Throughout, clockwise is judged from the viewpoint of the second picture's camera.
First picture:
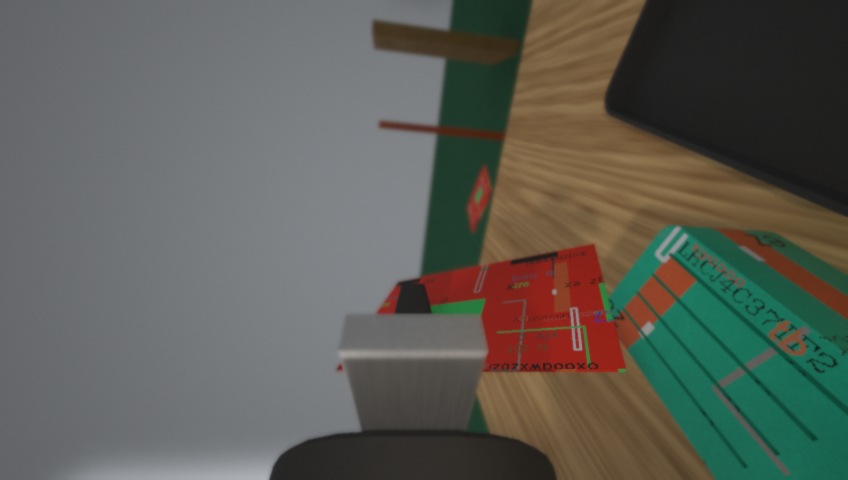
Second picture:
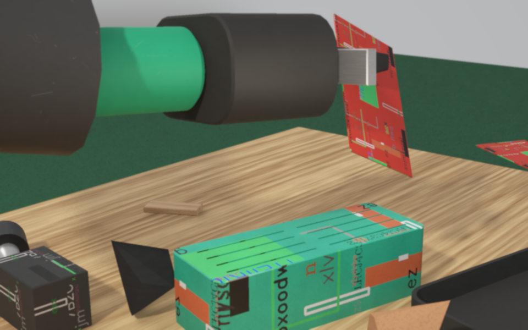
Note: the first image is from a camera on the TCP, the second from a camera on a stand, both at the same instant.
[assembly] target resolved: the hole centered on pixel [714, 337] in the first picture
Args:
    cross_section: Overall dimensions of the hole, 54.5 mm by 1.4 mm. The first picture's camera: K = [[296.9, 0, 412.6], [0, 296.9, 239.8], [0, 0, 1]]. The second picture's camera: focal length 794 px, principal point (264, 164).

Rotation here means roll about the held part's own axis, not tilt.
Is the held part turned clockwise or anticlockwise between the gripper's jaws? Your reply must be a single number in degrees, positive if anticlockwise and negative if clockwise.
-9
